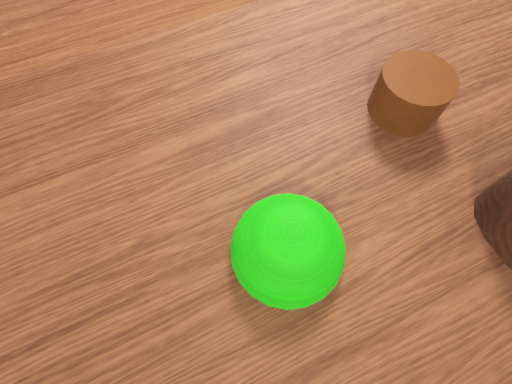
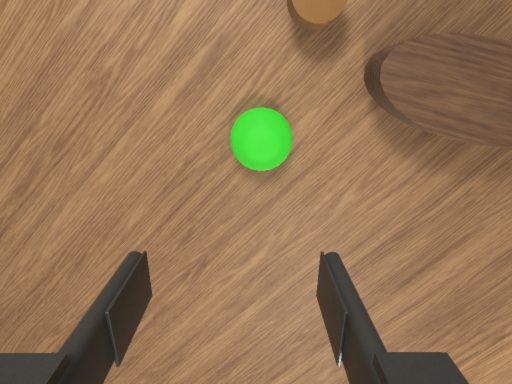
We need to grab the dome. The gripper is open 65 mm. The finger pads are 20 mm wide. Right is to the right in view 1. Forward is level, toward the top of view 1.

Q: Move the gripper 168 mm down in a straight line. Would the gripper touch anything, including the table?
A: No.
